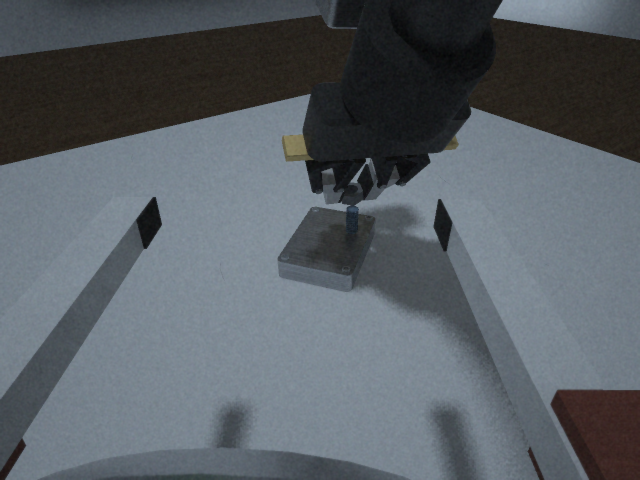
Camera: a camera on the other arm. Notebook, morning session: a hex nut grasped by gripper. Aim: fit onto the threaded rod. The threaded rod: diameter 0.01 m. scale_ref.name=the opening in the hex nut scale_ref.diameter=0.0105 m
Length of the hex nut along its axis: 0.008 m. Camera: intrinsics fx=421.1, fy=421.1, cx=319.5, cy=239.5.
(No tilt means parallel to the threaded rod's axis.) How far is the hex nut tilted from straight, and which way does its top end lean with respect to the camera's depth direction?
9 degrees, top end toward the camera
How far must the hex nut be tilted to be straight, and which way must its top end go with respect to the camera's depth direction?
9 degrees, top end away from the camera
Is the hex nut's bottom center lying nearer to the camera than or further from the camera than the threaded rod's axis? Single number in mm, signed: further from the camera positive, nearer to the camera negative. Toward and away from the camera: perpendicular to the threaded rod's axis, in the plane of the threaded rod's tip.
-6
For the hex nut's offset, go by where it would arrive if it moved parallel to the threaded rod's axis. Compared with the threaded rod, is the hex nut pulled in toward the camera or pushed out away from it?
Pulled in
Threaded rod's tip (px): (352, 208)
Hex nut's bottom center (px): (351, 198)
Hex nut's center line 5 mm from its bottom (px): (350, 193)
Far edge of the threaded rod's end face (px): (352, 205)
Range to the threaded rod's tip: 32.8 cm
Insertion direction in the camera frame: [0.01, 0.81, 0.59]
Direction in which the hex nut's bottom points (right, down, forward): [0.09, 0.70, 0.71]
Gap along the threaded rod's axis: 13 mm
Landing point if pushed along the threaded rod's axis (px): (350, 212)
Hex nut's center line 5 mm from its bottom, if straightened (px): (351, 192)
